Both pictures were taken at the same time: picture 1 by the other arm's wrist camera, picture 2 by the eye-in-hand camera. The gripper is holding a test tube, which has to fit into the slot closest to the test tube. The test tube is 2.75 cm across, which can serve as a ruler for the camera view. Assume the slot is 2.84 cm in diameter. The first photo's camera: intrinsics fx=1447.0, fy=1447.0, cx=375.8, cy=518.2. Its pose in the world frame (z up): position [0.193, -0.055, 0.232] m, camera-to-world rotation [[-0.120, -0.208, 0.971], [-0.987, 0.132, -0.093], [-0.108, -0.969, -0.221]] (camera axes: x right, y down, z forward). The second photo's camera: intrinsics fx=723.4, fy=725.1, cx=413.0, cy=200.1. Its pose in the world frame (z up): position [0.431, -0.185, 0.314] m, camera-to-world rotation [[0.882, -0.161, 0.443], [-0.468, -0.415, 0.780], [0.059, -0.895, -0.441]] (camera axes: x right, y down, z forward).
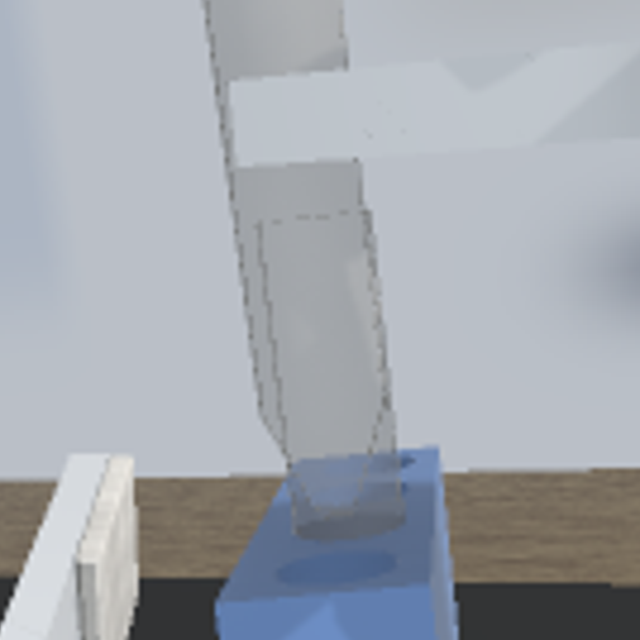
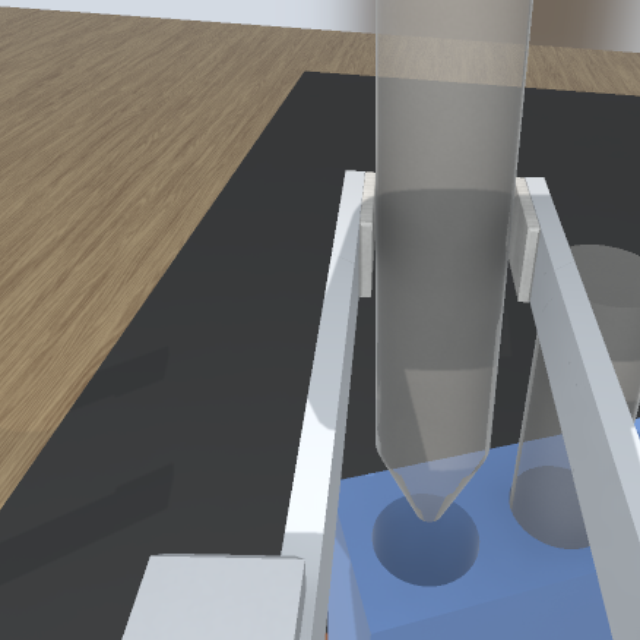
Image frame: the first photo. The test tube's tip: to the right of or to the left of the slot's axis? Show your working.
Lower end at (337, 517), slot at (336, 567)
Gap along the axis ≈ 11.5 mm
Pushed straight in, it lands at (343, 567)
Its miss has a component of 6.0 px to the right
Scale that way ≈ 4.51 px/mm
Offset = 6.0 / 4.51 = 1.3 mm
Answer: Right
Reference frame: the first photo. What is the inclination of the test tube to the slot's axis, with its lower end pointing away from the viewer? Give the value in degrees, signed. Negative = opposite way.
2
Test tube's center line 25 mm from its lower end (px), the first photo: (323, 405)
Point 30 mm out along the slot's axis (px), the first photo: (321, 435)
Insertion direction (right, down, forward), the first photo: [0.11, 0.97, 0.22]
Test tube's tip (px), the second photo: (429, 510)
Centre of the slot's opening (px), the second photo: (425, 537)
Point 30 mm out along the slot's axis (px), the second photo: (434, 452)
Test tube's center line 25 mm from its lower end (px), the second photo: (432, 436)
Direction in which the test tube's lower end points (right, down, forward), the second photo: [-0.02, 0.89, 0.45]
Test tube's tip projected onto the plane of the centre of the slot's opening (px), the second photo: (426, 541)
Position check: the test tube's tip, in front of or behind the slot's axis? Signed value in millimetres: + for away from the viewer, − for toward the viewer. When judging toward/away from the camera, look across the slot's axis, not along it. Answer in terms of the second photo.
-1.4
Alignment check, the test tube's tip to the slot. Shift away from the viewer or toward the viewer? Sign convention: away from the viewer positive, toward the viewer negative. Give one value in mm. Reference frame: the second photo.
1.4
